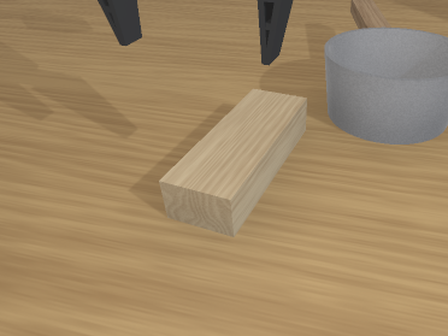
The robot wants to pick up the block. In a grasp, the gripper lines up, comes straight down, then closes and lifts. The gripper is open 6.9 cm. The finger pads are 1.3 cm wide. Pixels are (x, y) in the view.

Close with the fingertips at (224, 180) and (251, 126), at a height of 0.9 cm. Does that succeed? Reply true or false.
false
